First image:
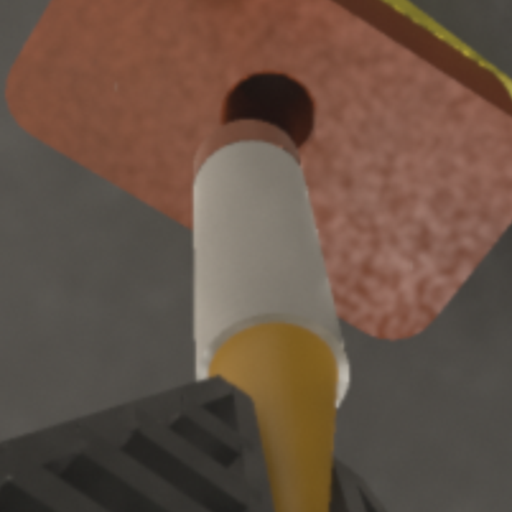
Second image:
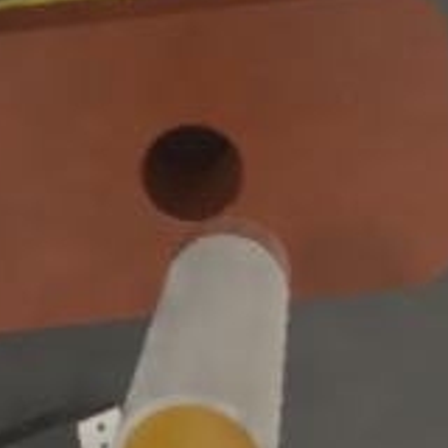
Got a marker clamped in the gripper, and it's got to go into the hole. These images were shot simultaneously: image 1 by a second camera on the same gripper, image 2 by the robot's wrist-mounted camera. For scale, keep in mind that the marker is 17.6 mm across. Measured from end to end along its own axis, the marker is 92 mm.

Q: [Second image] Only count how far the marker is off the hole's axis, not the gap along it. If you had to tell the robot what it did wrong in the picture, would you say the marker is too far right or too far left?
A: I'd say it's too far right.
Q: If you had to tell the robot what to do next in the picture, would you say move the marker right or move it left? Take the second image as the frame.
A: I'd say move it left.
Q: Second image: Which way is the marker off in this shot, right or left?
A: It's off to the right.
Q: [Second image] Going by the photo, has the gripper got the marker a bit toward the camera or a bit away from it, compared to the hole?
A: A bit away from the camera, 3 mm.
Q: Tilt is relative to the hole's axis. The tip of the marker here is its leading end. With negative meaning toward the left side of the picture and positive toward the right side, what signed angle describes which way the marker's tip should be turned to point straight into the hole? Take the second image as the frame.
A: -6.8°
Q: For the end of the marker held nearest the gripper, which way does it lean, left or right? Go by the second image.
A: left
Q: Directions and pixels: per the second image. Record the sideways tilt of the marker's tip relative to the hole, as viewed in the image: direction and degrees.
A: Right, 6.8°
